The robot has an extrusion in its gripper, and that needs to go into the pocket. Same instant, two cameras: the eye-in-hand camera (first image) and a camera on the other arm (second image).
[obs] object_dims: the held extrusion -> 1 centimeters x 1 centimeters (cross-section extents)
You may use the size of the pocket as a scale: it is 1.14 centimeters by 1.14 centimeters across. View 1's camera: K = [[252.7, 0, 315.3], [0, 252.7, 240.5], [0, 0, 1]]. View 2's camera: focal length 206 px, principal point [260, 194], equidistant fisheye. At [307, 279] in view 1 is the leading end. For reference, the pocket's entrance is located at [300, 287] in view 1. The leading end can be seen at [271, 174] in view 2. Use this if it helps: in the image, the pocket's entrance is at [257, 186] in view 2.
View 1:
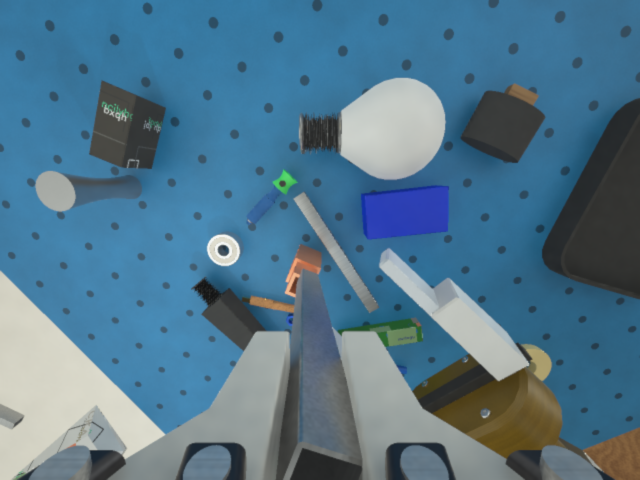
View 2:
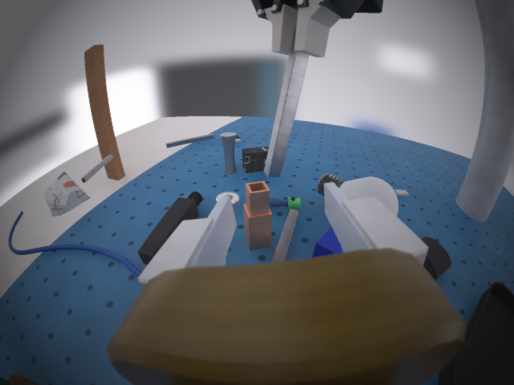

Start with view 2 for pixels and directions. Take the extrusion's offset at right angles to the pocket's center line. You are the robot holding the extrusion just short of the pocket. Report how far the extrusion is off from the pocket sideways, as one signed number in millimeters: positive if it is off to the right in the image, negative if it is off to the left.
+10.8 mm
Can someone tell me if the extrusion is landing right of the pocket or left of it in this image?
It's landing right of it.
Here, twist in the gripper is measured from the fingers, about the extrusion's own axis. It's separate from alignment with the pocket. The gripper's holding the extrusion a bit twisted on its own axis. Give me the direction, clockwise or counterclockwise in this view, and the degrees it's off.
Clockwise, 21°
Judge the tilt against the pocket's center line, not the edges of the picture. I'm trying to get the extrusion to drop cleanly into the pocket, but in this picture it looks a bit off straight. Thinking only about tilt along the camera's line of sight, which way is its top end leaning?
Away from the camera
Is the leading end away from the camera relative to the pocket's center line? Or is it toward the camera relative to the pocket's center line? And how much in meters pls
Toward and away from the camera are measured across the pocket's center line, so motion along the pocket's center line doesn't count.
0.0026 m away
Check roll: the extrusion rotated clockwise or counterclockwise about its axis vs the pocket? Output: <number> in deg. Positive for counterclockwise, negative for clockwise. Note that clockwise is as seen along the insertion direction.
2
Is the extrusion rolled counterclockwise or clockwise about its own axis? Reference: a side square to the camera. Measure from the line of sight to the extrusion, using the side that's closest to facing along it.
counterclockwise
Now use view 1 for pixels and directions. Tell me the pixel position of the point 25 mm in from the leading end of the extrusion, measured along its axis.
[308, 290]
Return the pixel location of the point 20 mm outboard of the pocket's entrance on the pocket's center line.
[297, 302]
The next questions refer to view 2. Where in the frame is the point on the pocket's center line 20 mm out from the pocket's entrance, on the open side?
[257, 162]
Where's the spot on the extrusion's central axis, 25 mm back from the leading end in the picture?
[279, 142]
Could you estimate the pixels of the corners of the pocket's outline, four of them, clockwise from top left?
[248, 184], [262, 182], [266, 189], [251, 191]
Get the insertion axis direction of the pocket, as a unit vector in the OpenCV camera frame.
[0.00, 0.84, 0.54]
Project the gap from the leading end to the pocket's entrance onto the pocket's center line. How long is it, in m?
0.0098 m
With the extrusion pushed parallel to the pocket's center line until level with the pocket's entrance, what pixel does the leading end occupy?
[271, 185]
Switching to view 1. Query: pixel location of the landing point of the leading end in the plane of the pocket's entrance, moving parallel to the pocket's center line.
[308, 272]
